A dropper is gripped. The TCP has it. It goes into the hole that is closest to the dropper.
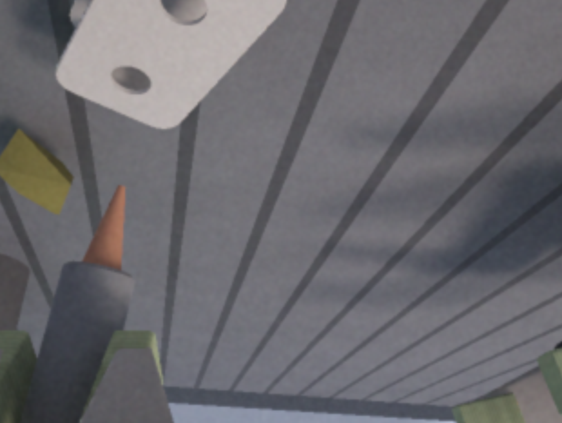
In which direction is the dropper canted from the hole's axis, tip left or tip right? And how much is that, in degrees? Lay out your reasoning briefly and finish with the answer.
Tip at (121, 186)
50 mm back along its center line: (73, 375)
If it were straight, that would be at (89, 372)
The difference has a component of 15.6 px left
At about 4.41 px/mm, that's 15.6 / 4.41 = 3.5 mm
Its tail end leans asin(3.5 / 50) = 4° that way, so its tip points right
=> right, 4 degrees
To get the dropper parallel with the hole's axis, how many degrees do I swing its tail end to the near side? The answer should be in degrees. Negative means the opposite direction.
14
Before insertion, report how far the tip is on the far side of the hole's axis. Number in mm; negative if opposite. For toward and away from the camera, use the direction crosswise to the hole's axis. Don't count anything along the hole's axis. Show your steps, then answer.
Tip at (121, 186), hole at (130, 80)
Gap along the axis ≈ 31.6 mm
Pushed straight in, it lands at (137, 94)
Its miss has a component of 11.5 px to the far side
Scale that way ≈ 2.31 px/mm
Offset = 11.5 / 2.31 = 5.0 mm
=> 5.0
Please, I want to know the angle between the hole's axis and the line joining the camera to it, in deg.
49 degrees
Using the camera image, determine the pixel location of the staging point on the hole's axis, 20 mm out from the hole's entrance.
(120, 138)
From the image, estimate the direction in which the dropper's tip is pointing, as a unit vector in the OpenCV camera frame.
[0.17, -0.96, 0.23]
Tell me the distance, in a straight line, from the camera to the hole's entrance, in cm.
17.0 cm
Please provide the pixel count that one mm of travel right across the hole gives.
3.7
